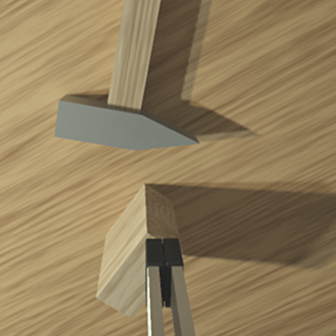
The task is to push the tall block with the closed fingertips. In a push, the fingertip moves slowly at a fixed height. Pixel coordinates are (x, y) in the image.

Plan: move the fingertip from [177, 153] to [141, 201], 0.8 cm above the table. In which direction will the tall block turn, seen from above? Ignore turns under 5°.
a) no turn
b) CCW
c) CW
b

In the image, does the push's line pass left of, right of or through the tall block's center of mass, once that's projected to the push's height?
Left of it

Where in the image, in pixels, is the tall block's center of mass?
[138, 243]

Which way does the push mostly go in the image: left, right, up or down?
down
